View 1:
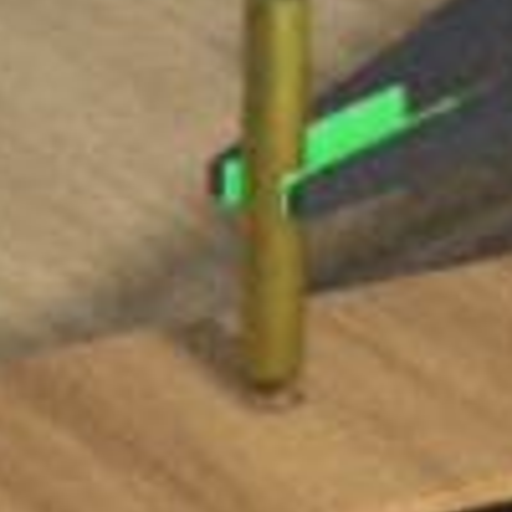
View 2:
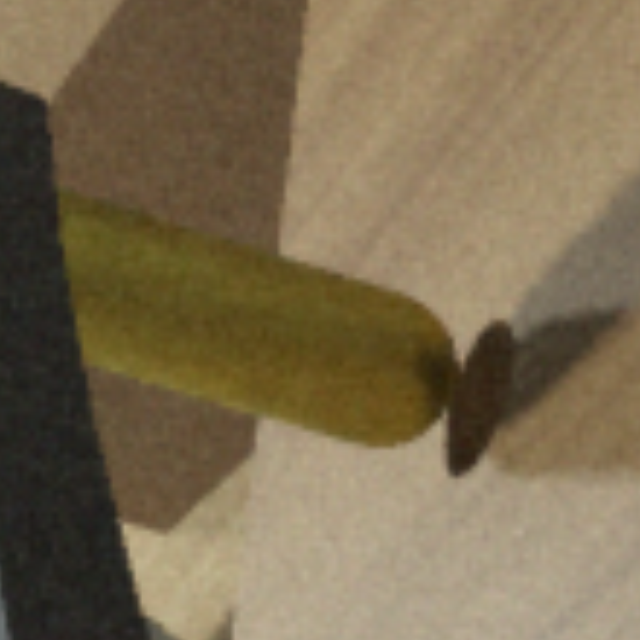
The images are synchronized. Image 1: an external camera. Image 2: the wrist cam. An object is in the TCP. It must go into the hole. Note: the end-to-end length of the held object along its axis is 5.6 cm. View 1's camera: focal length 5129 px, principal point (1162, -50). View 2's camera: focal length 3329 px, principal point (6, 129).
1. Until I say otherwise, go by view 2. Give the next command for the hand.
It's lined up and straight, so guide it straight in.
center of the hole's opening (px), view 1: (270, 398)
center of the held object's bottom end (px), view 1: (271, 387)
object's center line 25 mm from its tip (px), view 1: (273, 211)
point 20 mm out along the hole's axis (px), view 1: (271, 258)
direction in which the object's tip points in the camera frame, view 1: [-0.07, 0.95, 0.31]
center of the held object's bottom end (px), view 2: (449, 390)
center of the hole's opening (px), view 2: (478, 397)
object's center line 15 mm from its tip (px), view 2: (192, 311)
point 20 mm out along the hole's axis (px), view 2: (134, 289)
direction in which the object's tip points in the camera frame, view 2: [0.94, 0.29, 0.17]
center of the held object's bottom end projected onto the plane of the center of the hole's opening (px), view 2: (478, 399)
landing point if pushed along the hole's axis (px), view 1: (271, 398)
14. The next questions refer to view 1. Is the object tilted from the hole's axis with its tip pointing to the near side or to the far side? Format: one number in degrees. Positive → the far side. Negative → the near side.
0
